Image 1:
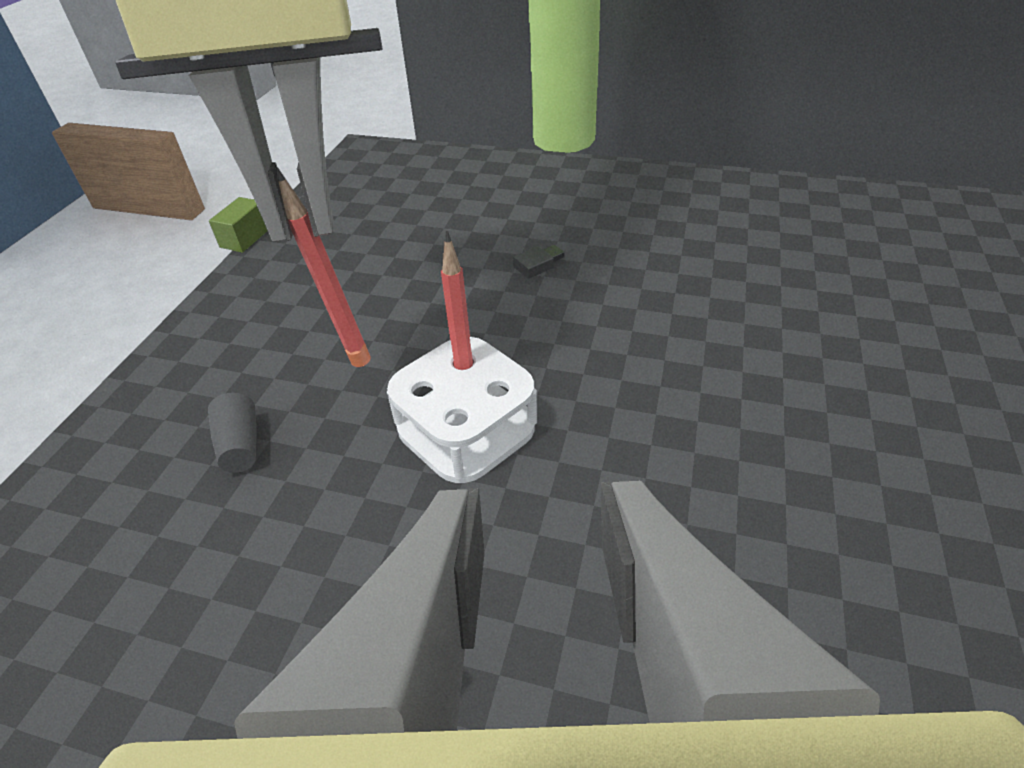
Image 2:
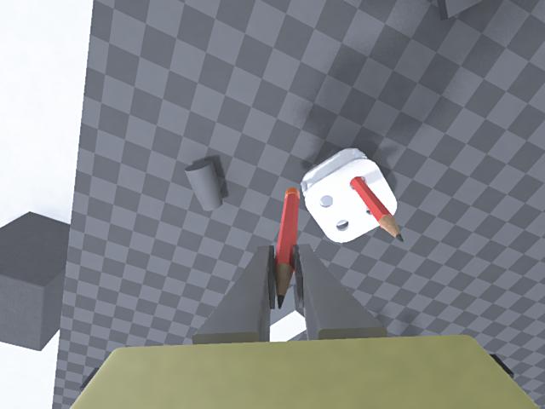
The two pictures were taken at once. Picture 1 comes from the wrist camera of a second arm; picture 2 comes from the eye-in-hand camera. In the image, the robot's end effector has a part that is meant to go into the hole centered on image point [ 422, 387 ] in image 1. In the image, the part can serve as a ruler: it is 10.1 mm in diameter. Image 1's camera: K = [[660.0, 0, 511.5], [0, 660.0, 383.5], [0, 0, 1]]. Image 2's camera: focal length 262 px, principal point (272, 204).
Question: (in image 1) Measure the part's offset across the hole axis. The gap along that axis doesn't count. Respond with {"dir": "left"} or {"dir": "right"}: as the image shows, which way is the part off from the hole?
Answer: {"dir": "left"}

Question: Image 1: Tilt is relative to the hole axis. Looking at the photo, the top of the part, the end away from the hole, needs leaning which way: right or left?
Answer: right

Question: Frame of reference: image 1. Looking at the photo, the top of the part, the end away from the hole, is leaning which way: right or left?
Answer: left

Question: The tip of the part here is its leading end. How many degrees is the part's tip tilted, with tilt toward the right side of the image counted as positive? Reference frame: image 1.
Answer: 6°

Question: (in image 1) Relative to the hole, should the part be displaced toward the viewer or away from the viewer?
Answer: Toward the viewer

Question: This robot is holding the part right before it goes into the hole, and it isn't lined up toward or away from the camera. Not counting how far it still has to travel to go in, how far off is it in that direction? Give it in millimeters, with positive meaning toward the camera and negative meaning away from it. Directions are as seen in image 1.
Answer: -16.7 mm

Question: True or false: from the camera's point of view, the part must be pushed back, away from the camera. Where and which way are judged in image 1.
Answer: False
